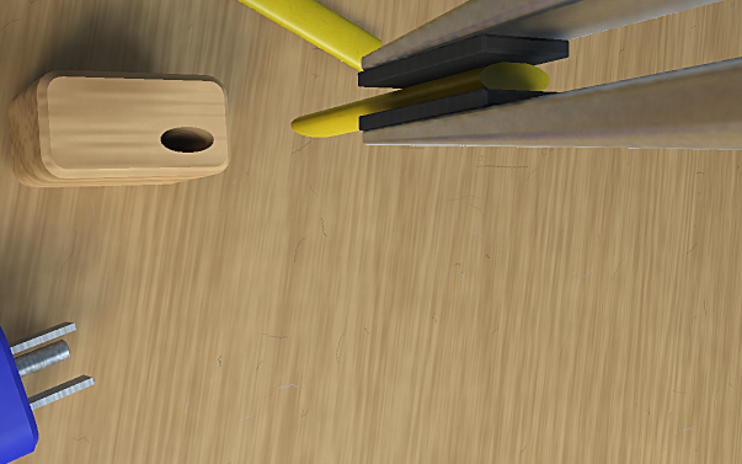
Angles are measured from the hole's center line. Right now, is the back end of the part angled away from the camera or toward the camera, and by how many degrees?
Toward the camera, 6 degrees
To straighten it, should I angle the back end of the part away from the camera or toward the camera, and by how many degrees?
Away from the camera, 6 degrees
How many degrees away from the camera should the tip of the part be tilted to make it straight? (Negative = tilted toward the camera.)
-6°
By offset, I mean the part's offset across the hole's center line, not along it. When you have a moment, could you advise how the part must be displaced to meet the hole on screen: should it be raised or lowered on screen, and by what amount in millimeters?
Raised, 4.7 mm
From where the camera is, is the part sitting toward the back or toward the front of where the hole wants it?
back
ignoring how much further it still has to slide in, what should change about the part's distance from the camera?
make it closer
